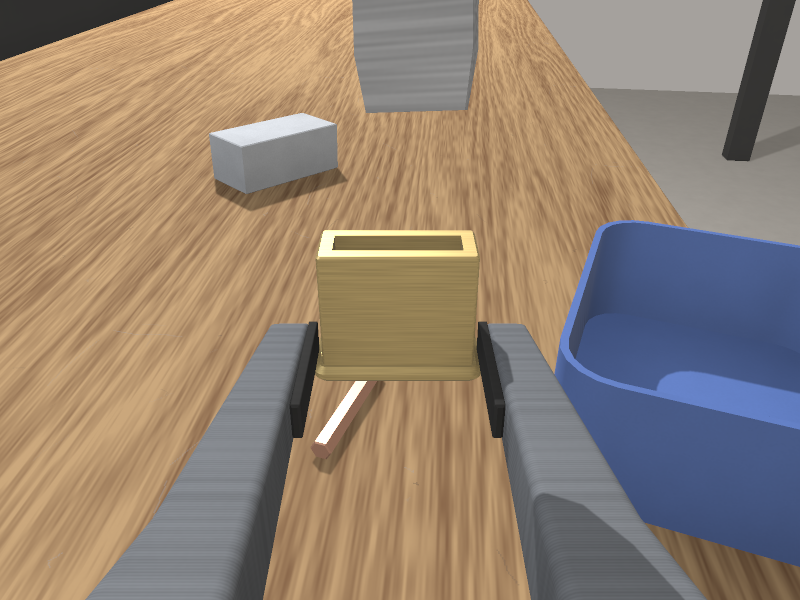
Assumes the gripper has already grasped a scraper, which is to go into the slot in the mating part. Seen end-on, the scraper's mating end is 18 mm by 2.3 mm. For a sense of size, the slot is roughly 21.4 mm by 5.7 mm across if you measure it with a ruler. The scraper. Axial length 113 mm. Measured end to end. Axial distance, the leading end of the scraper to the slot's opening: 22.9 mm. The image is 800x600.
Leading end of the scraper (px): (415, 111)
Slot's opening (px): (397, 242)
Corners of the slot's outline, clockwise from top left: (334, 235), (461, 235), (463, 250), (331, 250)
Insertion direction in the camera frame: [0.00, 0.86, 0.50]
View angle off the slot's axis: 64.5 degrees
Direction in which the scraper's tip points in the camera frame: [0.02, 0.97, 0.24]
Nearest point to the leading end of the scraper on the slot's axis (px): (397, 103)
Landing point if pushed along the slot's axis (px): (413, 254)

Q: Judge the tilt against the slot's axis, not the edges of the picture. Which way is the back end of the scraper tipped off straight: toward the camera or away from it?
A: The back end is tipped away from the camera.

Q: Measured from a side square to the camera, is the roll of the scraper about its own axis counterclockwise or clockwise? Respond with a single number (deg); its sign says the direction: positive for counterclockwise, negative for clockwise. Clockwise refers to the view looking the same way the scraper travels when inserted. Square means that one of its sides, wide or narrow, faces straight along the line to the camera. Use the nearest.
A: -23.3

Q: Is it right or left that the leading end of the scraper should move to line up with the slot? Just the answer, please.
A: Left

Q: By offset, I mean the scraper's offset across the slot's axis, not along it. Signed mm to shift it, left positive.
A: 2.6 mm

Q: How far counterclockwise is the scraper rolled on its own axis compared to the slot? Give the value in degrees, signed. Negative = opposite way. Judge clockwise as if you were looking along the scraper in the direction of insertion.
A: -24.4

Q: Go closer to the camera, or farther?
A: Farther.

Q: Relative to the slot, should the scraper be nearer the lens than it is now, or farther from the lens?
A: Farther
